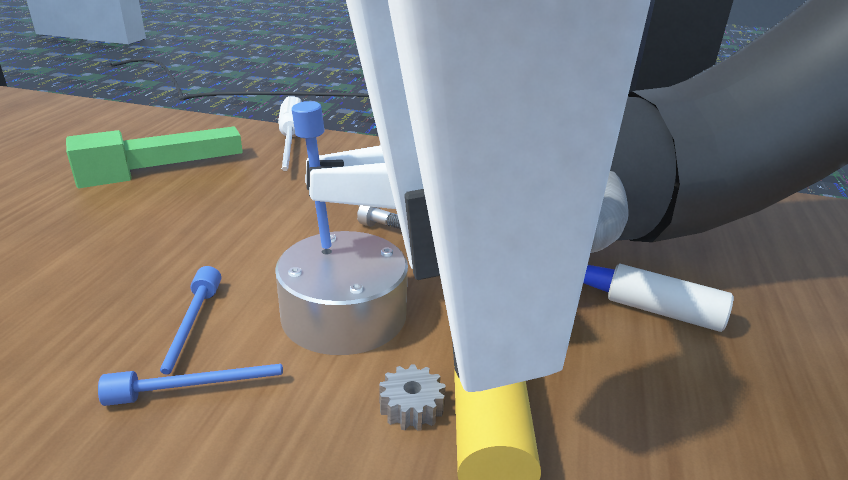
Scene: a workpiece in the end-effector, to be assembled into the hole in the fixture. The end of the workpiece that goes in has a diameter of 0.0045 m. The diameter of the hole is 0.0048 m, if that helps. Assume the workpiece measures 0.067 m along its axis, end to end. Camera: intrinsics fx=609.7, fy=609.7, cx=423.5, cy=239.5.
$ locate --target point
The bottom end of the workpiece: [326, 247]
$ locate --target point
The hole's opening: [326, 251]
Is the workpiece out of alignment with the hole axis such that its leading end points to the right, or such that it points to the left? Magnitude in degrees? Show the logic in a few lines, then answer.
Leading end at [326, 247]
50 mm back along its center line: [311, 145]
If it were straight, that would be at [321, 144]
The difference has a component of 9.8 px to the left
At about 2.47 px/mm, that's 9.8 / 2.47 = 4.0 mm
Its back end leans asin(4.0 / 50) = 5° that way, so its leading end points to the right
=> Right, 5 deg
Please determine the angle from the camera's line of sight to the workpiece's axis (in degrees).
58 deg
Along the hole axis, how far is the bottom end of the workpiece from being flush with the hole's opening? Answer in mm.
3.0 mm
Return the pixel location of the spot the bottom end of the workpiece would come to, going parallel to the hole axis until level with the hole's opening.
[327, 252]
